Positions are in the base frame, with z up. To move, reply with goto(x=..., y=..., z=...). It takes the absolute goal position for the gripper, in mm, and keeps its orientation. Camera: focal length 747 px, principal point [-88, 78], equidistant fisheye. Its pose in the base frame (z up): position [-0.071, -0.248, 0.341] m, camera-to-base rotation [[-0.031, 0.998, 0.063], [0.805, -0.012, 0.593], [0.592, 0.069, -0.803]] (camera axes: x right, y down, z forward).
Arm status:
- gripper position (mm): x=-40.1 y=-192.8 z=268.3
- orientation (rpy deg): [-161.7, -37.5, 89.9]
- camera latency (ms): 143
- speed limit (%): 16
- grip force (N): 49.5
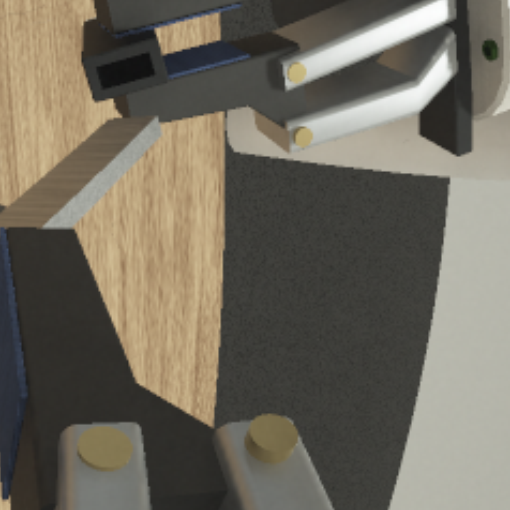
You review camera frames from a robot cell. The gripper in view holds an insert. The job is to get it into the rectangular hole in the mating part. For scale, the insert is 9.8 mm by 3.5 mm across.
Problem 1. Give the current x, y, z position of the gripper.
x=-40.1 y=-192.8 z=268.3
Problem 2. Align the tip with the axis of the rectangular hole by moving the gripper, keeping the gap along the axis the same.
goto(x=-43.6, y=-194.2, z=268.1)
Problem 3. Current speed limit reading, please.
16%
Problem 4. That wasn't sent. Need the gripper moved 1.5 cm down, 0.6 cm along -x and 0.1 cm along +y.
goto(x=-46.1, y=-191.8, z=253.3)
